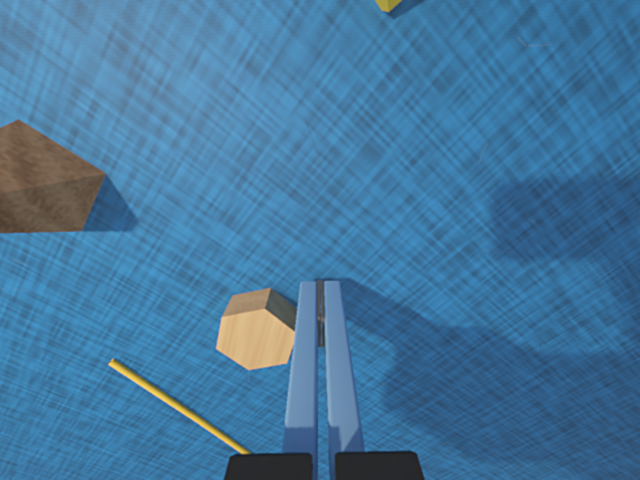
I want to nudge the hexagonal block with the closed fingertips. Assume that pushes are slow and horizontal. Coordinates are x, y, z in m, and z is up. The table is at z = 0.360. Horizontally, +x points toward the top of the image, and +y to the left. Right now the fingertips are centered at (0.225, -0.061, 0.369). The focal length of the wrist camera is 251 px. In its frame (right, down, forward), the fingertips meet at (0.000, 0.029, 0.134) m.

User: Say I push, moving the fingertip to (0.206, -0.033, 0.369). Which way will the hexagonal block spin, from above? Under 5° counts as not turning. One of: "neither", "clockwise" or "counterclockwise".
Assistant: neither

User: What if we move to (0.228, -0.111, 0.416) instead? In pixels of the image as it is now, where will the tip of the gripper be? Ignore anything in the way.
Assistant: (462, 365)

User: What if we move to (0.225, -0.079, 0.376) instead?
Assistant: (356, 301)
